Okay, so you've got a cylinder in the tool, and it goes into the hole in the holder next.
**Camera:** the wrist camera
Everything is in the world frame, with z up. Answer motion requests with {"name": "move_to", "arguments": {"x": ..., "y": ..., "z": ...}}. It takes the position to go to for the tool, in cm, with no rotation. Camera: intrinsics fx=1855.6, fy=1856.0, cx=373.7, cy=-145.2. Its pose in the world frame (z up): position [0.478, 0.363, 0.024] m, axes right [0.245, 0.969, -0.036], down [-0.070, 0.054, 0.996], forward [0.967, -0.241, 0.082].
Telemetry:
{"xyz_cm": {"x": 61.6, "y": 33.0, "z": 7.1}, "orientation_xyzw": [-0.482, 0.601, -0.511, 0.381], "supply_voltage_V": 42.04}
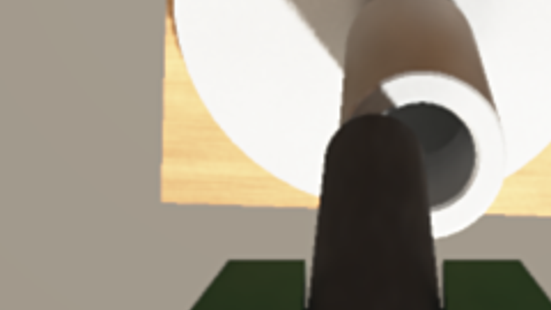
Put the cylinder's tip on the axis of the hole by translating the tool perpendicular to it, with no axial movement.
{"name": "move_to", "arguments": {"x": 61.7, "y": 33.5, "z": 7.1}}

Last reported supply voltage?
42.04 V
